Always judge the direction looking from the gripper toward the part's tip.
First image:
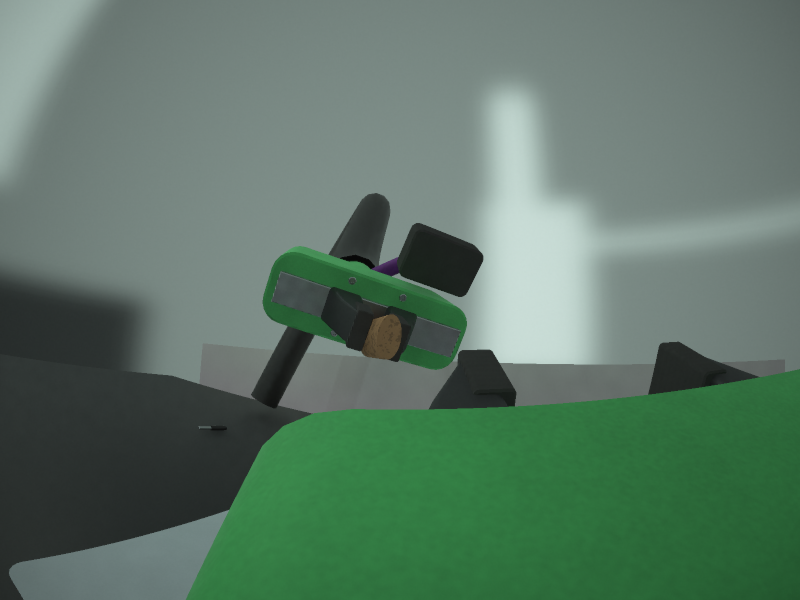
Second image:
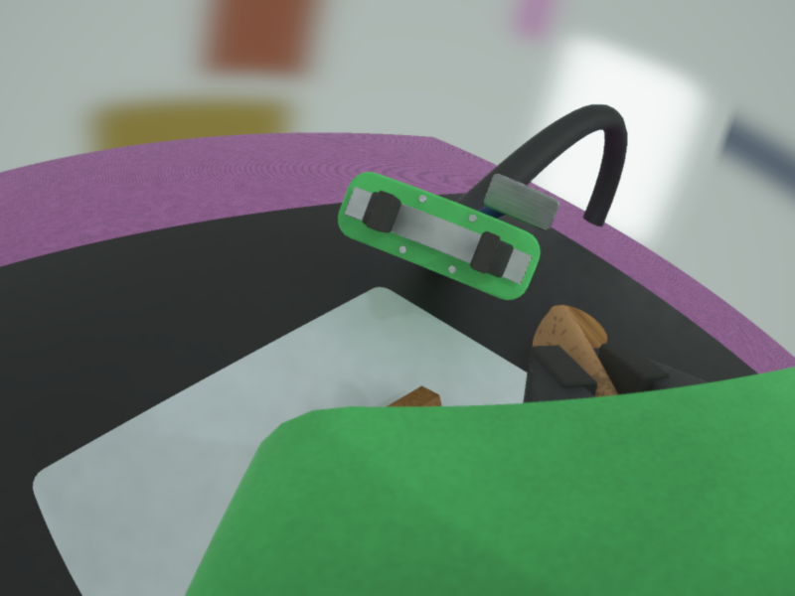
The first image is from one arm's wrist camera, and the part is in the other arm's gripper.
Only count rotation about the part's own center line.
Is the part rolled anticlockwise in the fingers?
no
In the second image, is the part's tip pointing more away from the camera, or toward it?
away
